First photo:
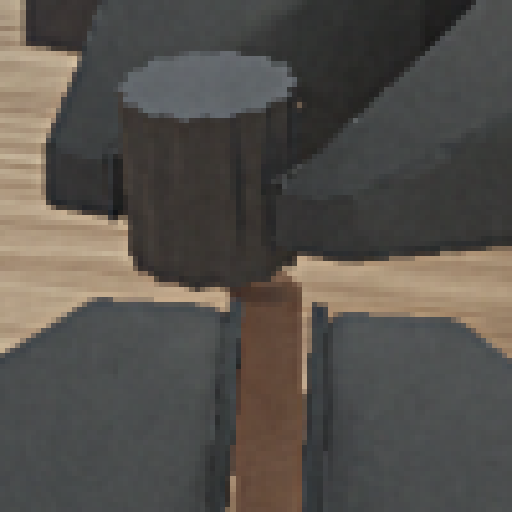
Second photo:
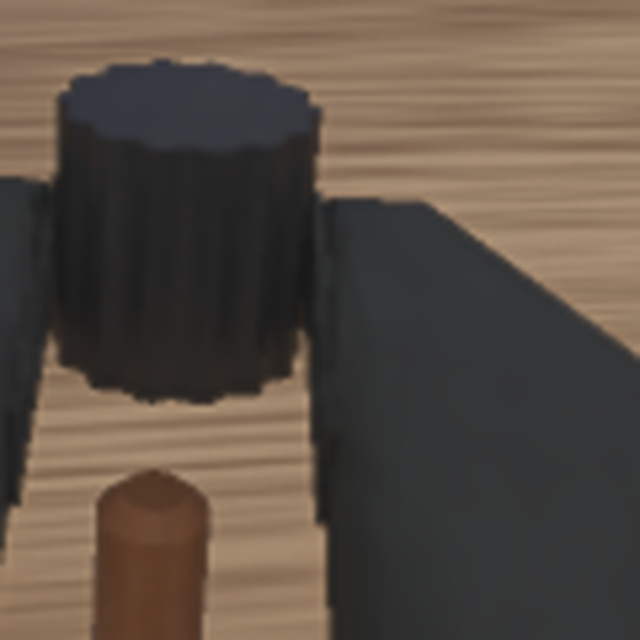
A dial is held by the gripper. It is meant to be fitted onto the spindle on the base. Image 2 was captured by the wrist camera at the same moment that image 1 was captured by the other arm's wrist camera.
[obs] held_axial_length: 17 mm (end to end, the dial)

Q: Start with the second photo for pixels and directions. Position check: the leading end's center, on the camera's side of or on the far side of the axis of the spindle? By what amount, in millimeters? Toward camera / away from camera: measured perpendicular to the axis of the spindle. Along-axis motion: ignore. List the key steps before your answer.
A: The second photo: leading end at (175, 344), spindle at (155, 490)
The first photo: leading end at (216, 251), spindle at (265, 276)
Let g be the gap along the axis, d the offset away from the second photo's camera, and s the offset to the right in the second photo
s ≈ 0.8 mm
In the second photo it looks 9.5 mm out along the axis: 0.81 g + 0.59 d = 9.5
In the first photo it looks 2.4 mm out along the axis: 0.92 g - 0.35 d + 0.18 s = 2.4
Solving: g = 5.6 mm, d = 8.4 mm
Answer: far side, 8.4 mm

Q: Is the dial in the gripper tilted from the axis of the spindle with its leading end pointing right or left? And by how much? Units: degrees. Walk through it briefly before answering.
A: Leading end at (175, 344)
10 mm back along its center line: (183, 205)
If it were straight, that would be at (183, 209)
The difference has a component of 0.1 px right
At about 15.77 px/mm, that's 0.1 / 15.77 = 0.0 mm
Its upper end leans asin(0.0 / 10) = 0° that way
Answer: 0 deg

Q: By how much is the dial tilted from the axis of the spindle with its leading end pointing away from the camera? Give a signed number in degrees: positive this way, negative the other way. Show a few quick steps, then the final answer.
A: Leading end at (175, 344)
10 mm back along its center line: (183, 205)
If it were straight, that would be at (183, 209)
The difference has a component of 5.0 px away from the camera
At about 7.21 px/mm, that's 5.0 / 7.21 = 0.7 mm
Its upper end leans asin(0.7 / 10) = 4° that way, so its leading end points towards the camera
Answer: -4

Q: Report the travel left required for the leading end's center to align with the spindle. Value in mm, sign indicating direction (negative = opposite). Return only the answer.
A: 0.8
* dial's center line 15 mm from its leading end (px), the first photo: (207, 103)
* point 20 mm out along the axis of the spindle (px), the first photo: (263, 81)
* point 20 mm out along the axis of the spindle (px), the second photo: (170, 209)
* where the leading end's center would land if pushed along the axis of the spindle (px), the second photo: (171, 416)
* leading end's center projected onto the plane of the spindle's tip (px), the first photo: (217, 306)
